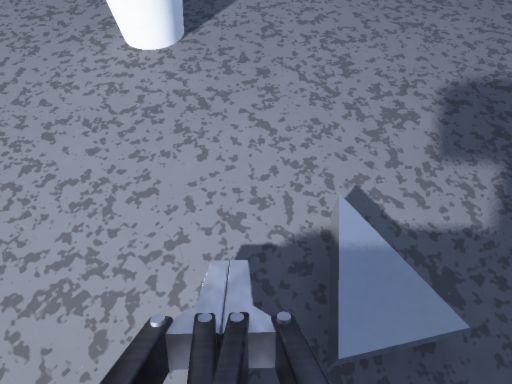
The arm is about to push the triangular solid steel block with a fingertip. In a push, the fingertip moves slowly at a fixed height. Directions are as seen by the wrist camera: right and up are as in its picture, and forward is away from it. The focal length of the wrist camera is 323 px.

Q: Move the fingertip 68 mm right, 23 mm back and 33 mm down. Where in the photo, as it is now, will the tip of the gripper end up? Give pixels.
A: (400, 374)

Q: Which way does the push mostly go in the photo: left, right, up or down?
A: right

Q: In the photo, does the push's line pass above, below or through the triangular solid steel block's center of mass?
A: Below it

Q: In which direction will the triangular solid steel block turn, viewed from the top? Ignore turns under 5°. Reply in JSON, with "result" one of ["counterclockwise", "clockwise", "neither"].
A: {"result": "counterclockwise"}

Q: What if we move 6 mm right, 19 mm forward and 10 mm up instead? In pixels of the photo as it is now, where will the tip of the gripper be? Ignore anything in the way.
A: (245, 244)

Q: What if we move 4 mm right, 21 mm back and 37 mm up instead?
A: (235, 193)
